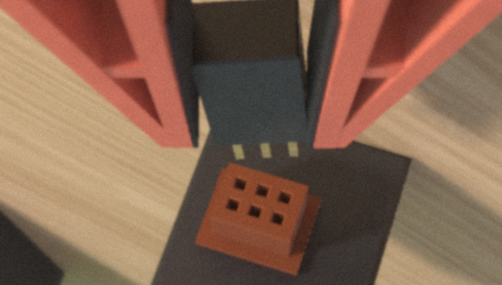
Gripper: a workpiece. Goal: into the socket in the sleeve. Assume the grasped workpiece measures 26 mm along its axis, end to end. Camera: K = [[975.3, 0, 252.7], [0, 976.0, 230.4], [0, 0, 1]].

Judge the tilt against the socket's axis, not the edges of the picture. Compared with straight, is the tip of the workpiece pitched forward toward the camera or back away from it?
The tip is pitched forward toward the camera.
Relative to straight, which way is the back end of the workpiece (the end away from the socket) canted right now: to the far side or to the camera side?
Far side
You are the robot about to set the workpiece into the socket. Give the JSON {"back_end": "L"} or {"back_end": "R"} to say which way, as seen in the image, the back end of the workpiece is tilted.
{"back_end": "L"}
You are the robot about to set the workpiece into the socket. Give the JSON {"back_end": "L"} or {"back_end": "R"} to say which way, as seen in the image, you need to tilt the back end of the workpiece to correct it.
{"back_end": "R"}
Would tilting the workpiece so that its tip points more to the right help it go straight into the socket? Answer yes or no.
no
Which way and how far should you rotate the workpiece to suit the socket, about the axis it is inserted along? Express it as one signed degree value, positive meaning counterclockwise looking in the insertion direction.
-18°
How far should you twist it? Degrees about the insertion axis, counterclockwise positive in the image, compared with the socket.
-18
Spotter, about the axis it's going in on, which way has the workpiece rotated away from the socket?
Counterclockwise
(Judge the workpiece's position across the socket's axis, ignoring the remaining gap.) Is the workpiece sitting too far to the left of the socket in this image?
No
